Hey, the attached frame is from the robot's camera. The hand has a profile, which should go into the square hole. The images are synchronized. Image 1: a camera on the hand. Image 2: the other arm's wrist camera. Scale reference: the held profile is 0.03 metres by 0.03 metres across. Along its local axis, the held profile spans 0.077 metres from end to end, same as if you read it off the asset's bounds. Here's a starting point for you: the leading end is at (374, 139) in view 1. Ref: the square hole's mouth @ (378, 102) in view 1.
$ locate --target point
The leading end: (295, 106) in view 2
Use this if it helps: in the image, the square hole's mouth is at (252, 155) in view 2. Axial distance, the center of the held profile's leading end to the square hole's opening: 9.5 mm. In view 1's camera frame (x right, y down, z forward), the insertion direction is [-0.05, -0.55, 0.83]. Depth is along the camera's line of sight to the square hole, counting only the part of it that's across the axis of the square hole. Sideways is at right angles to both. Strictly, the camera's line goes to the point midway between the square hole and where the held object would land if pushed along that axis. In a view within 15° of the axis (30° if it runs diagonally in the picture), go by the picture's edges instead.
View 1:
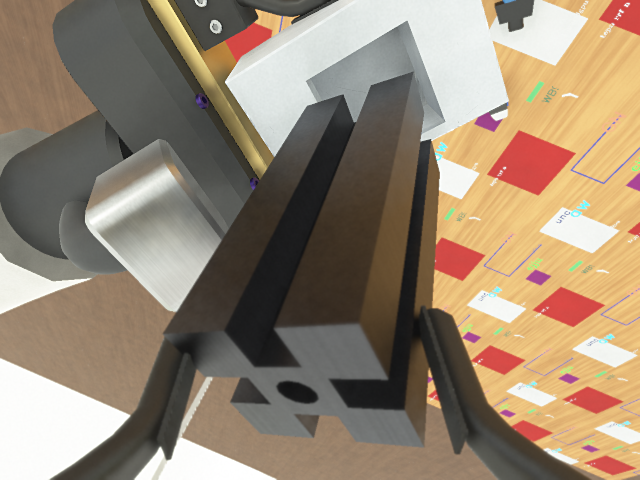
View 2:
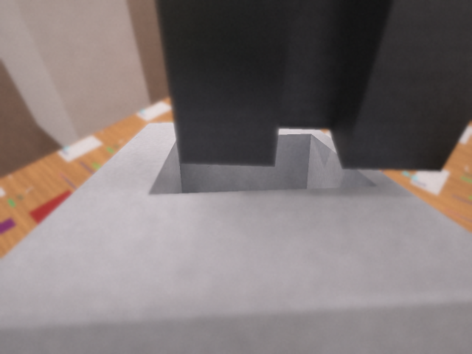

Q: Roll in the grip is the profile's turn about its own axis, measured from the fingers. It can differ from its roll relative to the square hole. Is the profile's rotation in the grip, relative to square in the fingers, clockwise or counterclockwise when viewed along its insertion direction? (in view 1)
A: Counterclockwise
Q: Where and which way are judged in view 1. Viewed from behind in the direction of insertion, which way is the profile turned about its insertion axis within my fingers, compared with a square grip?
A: Anticlockwise
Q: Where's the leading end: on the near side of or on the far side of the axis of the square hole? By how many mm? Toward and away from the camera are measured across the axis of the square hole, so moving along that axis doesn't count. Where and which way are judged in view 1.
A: Far side, 5.7 mm
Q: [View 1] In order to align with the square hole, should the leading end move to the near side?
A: Yes
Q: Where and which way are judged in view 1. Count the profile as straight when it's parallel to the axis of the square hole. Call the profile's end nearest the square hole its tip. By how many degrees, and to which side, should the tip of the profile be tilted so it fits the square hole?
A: 19.2° to the left
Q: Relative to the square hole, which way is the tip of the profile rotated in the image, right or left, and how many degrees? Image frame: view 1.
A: Right, 19.2 degrees
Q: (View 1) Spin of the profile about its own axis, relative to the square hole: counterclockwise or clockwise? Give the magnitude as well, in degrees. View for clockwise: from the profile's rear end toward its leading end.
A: Clockwise, 6.5°
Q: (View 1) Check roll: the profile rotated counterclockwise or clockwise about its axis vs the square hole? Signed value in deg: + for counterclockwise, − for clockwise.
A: -6.5
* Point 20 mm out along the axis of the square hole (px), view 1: (391, 123)
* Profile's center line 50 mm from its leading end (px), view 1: (336, 263)
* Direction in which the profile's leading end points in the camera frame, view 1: [0.24, -0.66, 0.71]
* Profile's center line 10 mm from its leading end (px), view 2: (305, 37)
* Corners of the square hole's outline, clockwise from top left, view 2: (177, 137), (311, 133), (378, 186), (147, 194)
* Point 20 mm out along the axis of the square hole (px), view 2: (253, 34)
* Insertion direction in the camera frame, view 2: [0.01, 0.93, 0.37]
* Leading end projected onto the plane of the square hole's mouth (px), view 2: (292, 164)
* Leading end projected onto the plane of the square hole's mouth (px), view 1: (369, 128)
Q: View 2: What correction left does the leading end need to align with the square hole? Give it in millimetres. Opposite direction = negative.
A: 6.9
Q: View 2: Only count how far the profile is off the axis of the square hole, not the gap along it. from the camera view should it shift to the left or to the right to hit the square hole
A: to the left
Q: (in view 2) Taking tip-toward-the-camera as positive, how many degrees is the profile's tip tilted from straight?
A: -19.0 degrees
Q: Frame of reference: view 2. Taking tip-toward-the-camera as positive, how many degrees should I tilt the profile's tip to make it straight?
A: 19.0 degrees
